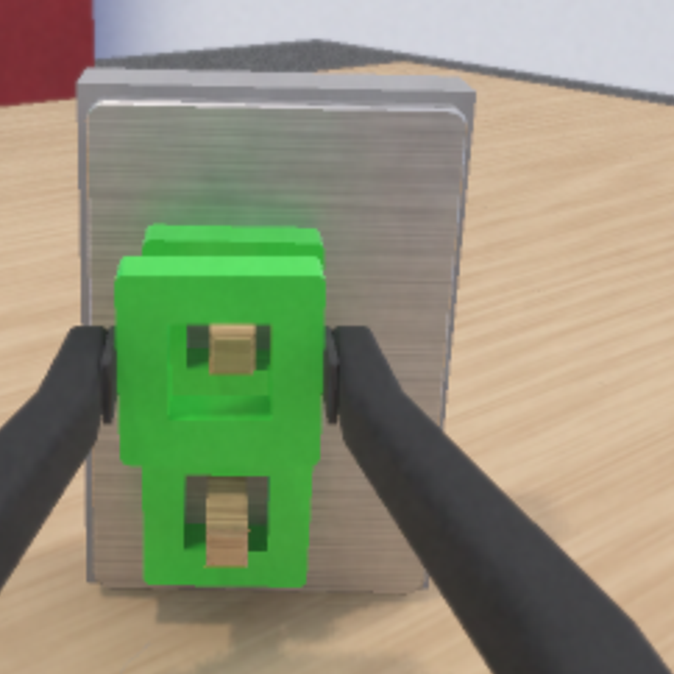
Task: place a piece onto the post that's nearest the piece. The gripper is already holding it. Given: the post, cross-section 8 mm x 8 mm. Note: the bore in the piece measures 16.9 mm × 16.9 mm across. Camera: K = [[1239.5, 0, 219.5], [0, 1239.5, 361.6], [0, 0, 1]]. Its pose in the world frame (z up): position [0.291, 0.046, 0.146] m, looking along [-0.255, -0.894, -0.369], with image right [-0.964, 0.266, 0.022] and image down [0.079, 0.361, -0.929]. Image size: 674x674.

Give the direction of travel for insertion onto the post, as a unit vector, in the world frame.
[-0.27, -0.96, 0.00]
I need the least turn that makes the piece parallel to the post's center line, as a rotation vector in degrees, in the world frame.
[0, 0, 0]
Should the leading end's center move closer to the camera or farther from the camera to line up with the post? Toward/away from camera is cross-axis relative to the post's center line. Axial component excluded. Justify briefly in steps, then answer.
Leading end at x=220, y=349, post at x=232, y=355
Gap along the axis ≈ 7.1 mm
Pushed straight on, it lands at x=220, y=335
Its miss has a component of 20.8 px closer to the camera
Scale that way ≈ 5.3 px/mm
Offset = 20.8 / 5.3 = 3.9 mm
=> Farther
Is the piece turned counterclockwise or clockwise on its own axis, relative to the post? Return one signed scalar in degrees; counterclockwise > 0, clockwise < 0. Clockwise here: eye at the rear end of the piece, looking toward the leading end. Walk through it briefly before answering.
Across its leading end, its midline runs from x=121, y=349 to x=318, y=349
Matched to the post, that would run from x=121, y=347 to x=318, y=351
So it's rolled about 1° counterclockwise
=> 1
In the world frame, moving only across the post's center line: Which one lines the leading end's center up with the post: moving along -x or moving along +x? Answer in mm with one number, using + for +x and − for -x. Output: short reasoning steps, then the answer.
Move right ≈ 2.1 mm, along [-0.96, 0.27, 0.04]
Move farther from the camera ≈ 3.9 mm, along [-0.03, 0.01, -1.00]
x: 2.1 × -0.96 + 3.9 × -0.03 = -2.1 mm
=> -2.1
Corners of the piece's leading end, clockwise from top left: x=119, y=255, x=321, y=255, x=315, y=438, x=124, y=438
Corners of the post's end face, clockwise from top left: x=215, y=339, x=249, y=340, x=248, y=371, x=214, y=371
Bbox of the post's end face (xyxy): [214, 339, 249, 371]
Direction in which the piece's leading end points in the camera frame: [0.00, -0.37, 0.93]
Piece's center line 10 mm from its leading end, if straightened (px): x=220, y=371
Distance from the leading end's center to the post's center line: 4.5 mm
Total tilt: 0°
